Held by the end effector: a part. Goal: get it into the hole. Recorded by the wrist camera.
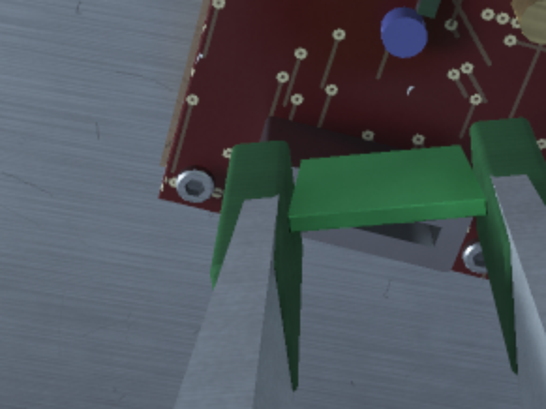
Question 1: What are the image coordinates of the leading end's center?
(381, 158)
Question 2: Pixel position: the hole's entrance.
(358, 217)
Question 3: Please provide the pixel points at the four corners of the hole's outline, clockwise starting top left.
(281, 187), (441, 227), (433, 247), (275, 208)
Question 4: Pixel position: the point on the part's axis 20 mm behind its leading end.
(384, 191)
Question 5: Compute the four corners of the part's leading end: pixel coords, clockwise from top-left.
(301, 159), (460, 144), (461, 158), (303, 173)
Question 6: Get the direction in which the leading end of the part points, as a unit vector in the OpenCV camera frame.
[0.07, -0.07, 1.00]
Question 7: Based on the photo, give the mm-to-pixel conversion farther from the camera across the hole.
5.3
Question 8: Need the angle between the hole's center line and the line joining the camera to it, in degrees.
35
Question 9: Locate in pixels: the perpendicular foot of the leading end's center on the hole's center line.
(358, 219)
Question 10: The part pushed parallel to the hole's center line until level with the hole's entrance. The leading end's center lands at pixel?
(380, 157)
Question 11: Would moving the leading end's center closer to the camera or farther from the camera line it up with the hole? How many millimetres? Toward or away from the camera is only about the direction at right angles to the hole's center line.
11 mm farther
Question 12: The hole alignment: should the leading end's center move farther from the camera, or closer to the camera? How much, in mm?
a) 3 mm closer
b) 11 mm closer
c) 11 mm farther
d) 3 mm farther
c
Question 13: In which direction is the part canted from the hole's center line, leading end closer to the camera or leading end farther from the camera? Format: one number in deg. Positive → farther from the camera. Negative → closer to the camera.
+20
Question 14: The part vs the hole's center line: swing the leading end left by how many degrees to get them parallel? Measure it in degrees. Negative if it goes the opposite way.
0
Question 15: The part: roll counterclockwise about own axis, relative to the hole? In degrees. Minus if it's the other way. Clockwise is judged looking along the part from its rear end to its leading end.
+23
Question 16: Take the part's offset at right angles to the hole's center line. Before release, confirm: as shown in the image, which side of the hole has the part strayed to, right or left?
Right
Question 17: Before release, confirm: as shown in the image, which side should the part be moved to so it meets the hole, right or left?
Left
